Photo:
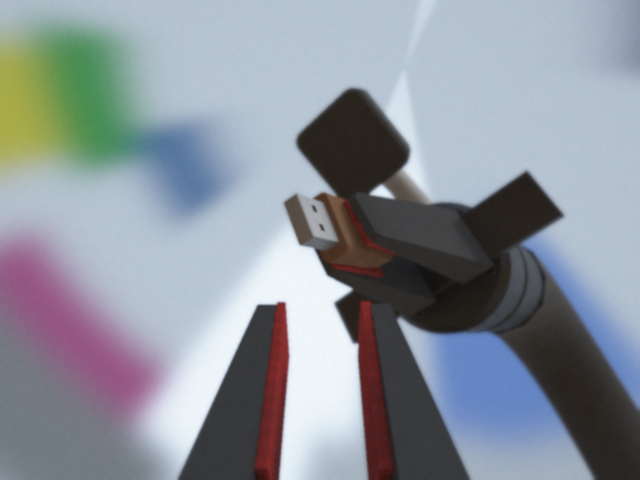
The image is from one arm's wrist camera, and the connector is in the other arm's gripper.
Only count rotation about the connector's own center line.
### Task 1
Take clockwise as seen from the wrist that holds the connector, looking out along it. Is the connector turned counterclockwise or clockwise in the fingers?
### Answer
Counterclockwise
